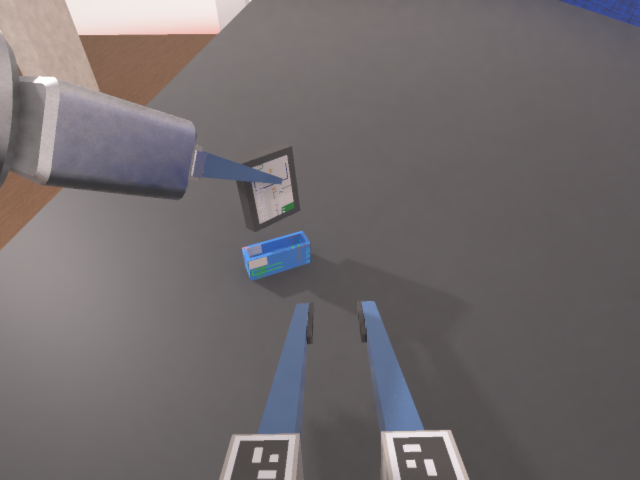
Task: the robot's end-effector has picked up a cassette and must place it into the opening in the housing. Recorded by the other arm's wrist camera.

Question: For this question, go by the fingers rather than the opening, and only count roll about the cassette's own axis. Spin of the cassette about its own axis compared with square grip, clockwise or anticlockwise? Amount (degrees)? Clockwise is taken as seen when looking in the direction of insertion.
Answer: Clockwise, 10°

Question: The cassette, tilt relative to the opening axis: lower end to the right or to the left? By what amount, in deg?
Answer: Right, 3°

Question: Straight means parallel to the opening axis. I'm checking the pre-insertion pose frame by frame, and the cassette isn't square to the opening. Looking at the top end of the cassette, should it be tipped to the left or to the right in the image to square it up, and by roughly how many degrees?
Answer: To the right, about 3°

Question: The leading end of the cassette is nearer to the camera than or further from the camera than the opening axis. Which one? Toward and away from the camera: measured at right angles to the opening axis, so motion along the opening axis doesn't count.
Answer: Further

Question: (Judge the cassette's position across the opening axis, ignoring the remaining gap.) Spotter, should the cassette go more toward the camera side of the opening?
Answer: Yes

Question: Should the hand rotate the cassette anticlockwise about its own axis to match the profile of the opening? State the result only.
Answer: No

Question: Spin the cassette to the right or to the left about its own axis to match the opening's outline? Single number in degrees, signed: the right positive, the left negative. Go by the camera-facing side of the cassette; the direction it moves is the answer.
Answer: -19

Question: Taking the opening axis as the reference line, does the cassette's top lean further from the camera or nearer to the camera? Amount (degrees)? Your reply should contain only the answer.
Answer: Further, 9°

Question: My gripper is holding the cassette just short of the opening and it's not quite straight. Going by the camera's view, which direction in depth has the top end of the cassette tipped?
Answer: Away from the camera
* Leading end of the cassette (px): (274, 219)
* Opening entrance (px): (276, 245)
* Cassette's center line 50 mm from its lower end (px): (263, 156)
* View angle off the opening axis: 50°
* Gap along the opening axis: 14 mm
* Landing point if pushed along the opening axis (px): (275, 233)
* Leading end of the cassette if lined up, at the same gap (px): (274, 231)
